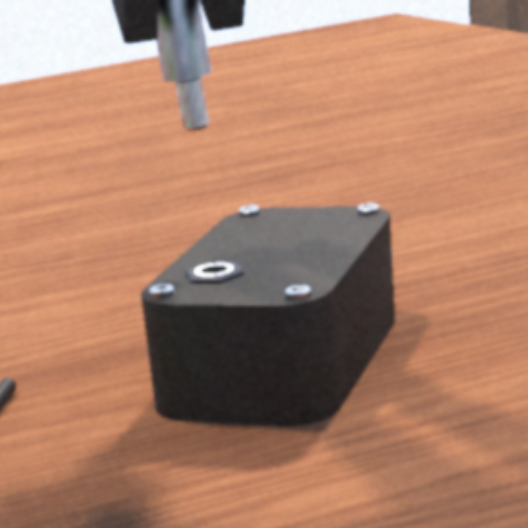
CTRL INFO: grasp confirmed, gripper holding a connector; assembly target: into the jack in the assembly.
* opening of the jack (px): (214, 269)
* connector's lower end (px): (196, 128)
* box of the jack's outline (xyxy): [199, 265, 228, 274]
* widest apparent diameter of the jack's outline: 29 px
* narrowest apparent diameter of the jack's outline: 9 px
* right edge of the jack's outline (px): (228, 268)
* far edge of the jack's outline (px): (213, 265)
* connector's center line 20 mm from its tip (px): (179, 31)
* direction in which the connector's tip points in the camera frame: [0.20, 0.90, 0.40]
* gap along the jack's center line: 25.9 mm
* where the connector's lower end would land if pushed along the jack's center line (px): (209, 248)
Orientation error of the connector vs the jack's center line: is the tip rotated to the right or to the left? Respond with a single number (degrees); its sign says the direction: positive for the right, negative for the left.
4
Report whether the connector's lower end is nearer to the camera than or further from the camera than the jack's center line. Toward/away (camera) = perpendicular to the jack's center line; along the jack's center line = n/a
further
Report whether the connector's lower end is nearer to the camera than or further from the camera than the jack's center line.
further
